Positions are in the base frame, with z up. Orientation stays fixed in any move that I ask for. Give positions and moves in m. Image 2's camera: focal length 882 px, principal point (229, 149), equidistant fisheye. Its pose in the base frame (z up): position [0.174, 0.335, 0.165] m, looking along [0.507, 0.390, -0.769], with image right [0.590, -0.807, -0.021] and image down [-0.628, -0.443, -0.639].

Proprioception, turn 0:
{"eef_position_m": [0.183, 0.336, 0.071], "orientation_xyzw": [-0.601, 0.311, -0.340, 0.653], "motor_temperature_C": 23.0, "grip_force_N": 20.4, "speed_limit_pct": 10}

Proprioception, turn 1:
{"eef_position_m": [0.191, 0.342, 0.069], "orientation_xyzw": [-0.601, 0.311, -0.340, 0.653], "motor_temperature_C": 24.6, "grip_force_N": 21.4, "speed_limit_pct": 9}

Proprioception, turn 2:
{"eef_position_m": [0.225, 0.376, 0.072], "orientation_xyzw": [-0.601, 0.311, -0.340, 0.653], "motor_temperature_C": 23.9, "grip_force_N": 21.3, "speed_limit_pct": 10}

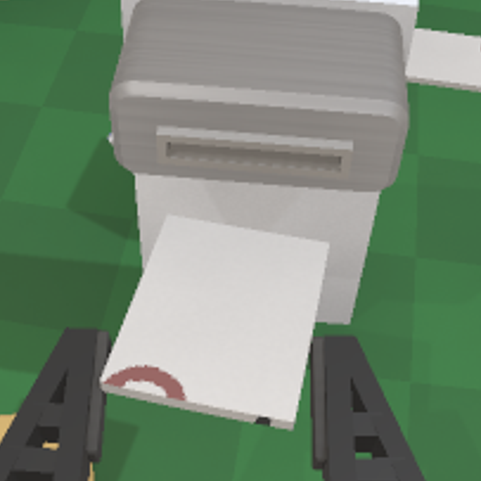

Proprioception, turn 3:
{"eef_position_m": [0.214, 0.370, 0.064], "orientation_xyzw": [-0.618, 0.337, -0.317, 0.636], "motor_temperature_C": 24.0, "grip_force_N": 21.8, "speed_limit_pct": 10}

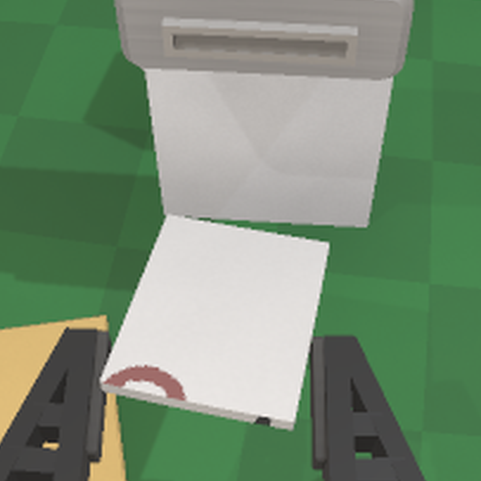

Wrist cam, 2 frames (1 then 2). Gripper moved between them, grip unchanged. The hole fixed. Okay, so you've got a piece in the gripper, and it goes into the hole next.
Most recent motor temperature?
24.0 C

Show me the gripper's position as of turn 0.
[0.183, 0.336, 0.071]

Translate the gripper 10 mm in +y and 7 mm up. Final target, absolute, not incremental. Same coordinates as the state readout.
[0.214, 0.380, 0.071]
